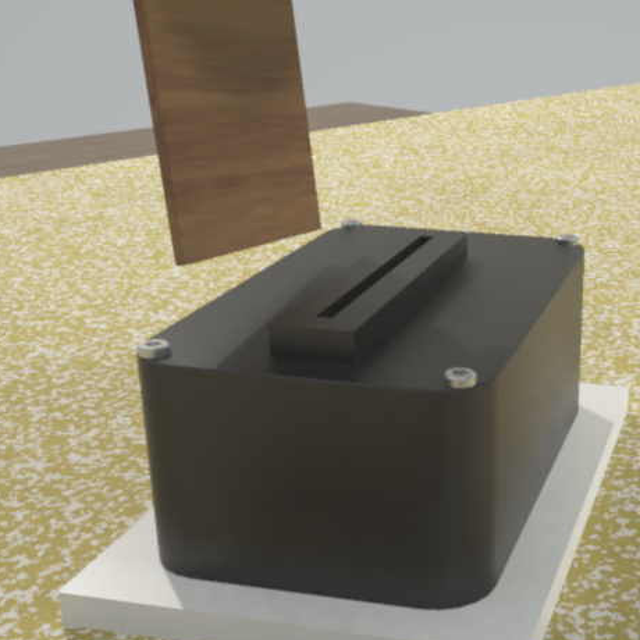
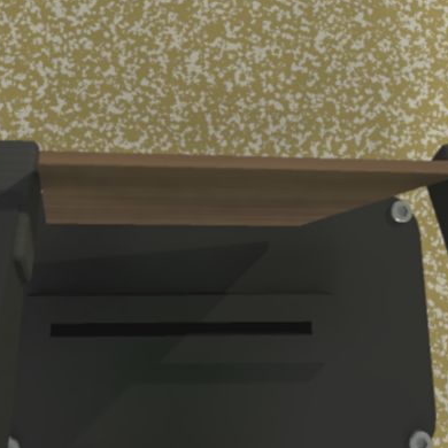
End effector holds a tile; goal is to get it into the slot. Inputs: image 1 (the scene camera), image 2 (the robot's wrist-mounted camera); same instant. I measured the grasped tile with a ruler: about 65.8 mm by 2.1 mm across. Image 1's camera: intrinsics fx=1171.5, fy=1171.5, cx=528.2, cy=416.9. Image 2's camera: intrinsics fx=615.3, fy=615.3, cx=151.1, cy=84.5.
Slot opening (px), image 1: (381, 271)
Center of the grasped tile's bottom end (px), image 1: (257, 245)
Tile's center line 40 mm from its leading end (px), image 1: (229, 50)
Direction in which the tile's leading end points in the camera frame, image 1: [0.09, 0.97, 0.24]
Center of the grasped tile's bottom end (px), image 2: (175, 220)
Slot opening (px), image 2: (181, 329)
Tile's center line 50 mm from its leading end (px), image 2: (225, 187)
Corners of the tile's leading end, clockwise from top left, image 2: (49, 214), (295, 217), (295, 226), (49, 223)
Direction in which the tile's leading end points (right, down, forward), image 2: [-0.14, 0.33, 0.93]
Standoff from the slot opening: 4.1 mm
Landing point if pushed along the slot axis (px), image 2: (174, 220)
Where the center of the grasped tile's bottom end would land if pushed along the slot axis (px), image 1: (258, 264)

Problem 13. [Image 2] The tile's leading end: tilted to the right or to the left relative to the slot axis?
Left

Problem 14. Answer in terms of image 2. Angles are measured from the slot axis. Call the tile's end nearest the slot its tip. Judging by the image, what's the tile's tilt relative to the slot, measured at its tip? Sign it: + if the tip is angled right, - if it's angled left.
-7°

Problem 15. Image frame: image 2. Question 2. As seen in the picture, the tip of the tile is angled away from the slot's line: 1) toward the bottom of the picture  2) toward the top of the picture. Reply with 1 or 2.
1

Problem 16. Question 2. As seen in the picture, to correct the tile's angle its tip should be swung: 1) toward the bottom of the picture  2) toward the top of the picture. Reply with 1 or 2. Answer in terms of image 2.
2

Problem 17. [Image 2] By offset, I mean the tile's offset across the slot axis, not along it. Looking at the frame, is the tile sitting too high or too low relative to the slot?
Too high

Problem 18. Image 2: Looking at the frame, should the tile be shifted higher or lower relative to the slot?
Lower

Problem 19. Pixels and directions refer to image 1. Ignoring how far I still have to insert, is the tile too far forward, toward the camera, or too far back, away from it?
It's too far back.

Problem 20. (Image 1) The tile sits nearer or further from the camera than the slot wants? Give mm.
Further, 8.9 mm.

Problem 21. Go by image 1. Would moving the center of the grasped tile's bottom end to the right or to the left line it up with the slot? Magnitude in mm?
Right, 25.8 mm

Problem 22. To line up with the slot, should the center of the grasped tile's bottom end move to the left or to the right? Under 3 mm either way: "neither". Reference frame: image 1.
Right
